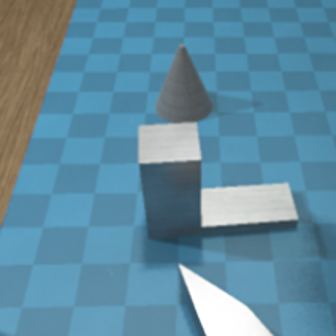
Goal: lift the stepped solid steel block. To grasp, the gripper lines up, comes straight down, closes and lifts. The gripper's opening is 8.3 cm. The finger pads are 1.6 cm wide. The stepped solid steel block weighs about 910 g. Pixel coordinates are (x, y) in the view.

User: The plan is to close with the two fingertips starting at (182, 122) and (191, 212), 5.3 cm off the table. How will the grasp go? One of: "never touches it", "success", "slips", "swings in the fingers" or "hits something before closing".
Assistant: success
